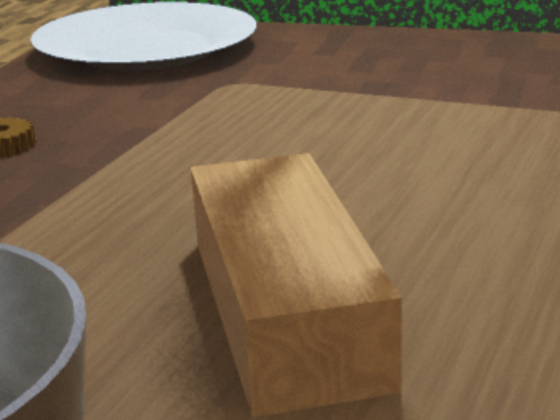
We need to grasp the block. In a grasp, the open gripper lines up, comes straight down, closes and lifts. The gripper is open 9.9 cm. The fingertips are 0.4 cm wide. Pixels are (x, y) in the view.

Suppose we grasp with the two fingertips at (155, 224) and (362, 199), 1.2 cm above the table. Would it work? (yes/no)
no
